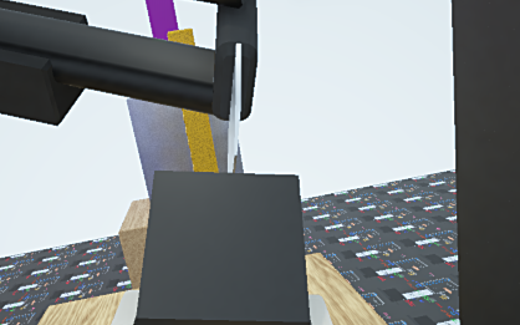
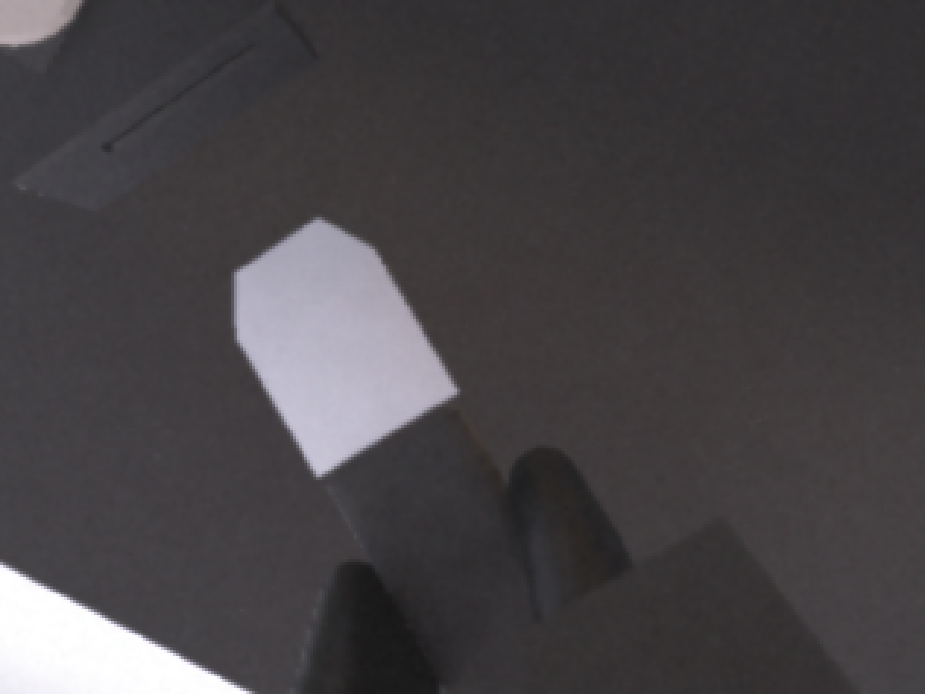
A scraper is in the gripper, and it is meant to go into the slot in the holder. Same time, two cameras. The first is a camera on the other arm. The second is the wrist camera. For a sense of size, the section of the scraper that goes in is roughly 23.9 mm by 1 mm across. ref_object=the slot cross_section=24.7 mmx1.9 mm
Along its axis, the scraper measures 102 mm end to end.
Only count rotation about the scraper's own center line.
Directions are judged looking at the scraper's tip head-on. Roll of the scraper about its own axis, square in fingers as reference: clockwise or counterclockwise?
Clockwise
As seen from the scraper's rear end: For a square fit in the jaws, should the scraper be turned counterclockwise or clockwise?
Clockwise
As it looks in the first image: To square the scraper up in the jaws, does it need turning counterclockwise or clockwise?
Counterclockwise
